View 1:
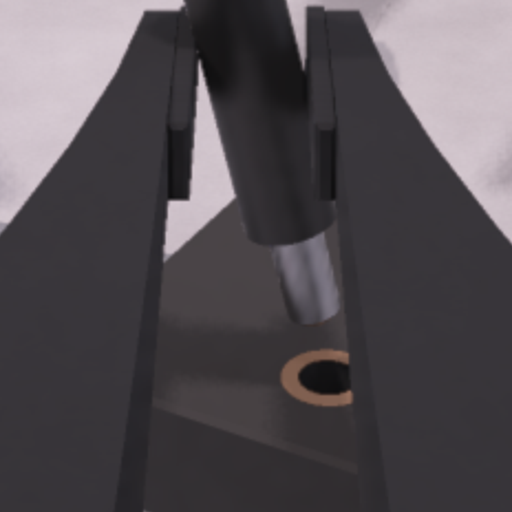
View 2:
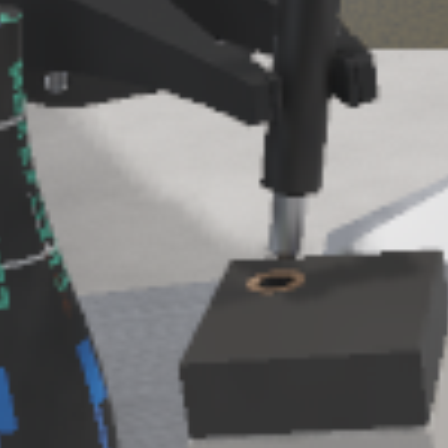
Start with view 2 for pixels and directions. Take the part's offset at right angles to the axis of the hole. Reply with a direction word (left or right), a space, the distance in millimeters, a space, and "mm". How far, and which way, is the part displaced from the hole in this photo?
right 1.9 mm
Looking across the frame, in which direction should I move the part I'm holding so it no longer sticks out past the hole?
To the left.
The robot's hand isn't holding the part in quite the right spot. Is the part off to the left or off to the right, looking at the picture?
It's off to the right.
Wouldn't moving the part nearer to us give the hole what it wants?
No
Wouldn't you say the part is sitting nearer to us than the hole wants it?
Yes
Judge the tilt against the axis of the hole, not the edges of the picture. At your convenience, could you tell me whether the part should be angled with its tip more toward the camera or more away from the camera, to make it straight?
Away
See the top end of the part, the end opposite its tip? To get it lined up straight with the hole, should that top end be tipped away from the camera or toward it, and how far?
Toward the camera, 4 degrees.
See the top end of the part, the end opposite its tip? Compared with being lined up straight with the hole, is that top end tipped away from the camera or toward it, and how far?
Away from the camera, 4 degrees.
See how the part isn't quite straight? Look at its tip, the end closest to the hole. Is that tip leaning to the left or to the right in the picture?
Left
